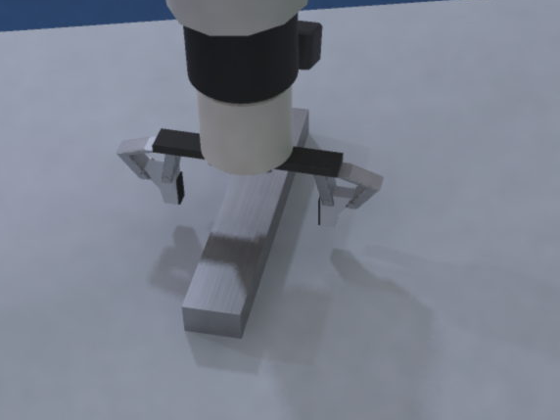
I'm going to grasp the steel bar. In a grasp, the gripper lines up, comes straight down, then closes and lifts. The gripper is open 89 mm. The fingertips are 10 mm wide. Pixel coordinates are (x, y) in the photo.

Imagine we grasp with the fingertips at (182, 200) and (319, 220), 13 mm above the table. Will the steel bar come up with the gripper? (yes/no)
yes
